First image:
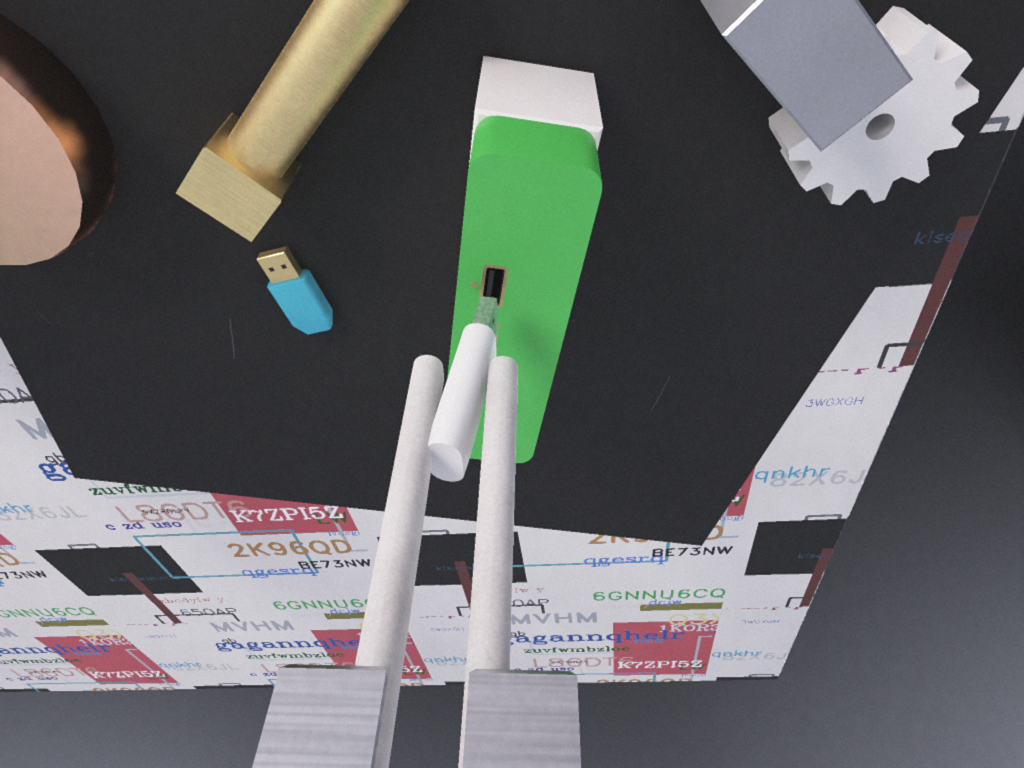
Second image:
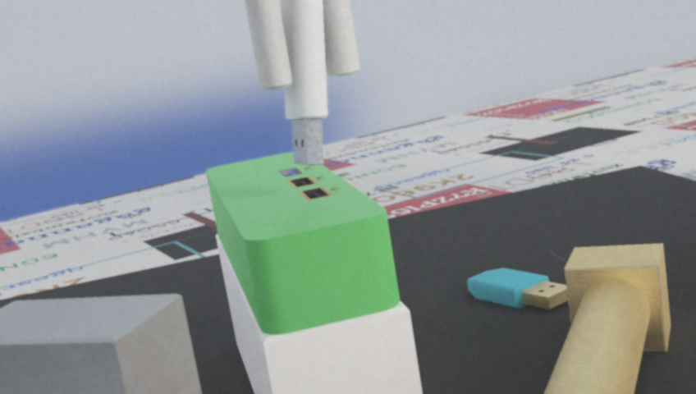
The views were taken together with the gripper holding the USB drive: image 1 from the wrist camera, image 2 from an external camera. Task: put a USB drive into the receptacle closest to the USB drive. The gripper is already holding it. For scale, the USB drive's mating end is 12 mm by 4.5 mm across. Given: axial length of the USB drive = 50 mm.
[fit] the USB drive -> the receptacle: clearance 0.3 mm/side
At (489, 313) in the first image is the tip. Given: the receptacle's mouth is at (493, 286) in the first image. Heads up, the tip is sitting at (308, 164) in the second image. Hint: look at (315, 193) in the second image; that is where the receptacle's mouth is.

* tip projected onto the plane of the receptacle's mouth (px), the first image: (491, 296)
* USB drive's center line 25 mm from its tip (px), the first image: (469, 380)

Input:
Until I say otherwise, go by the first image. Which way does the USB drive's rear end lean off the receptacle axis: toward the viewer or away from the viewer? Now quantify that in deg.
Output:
5° away
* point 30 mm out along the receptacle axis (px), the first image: (487, 359)

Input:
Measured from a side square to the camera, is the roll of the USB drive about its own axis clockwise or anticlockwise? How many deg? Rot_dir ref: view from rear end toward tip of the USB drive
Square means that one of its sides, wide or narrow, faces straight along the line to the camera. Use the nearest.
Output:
14° anticlockwise
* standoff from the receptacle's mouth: 7.3 mm
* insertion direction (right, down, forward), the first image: [0.03, -0.70, 0.71]

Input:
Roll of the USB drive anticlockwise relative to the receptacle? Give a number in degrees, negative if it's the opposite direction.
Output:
8
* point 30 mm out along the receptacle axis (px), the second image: (295, 79)
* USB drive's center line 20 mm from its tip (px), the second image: (305, 87)

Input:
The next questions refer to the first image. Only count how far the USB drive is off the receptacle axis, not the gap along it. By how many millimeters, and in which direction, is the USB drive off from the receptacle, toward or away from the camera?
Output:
3.6 mm away from the camera

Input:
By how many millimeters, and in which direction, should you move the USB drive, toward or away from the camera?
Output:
3.6 mm toward the camera

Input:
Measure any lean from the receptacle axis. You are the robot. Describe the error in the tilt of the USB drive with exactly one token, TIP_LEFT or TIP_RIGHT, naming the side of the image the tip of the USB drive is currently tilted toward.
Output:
TIP_RIGHT

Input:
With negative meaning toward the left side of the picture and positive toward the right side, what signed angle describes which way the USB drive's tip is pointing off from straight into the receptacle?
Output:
+8°
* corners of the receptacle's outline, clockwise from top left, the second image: (301, 191), (319, 187), (329, 195), (310, 199)
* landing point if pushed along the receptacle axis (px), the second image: (313, 191)
